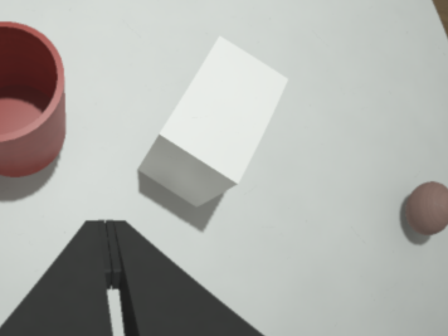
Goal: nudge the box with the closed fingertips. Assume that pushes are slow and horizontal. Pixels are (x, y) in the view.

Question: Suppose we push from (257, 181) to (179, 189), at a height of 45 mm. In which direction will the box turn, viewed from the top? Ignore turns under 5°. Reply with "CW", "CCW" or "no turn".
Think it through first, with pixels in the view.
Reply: In the view, it goes mostly left.
The center of mass is at (209, 128). Projected to the push's height, it's at (212, 124).
The push's line passes below the center of mass.
Pushing left, below the center of mass, turns it clockwise.
Answer: CW
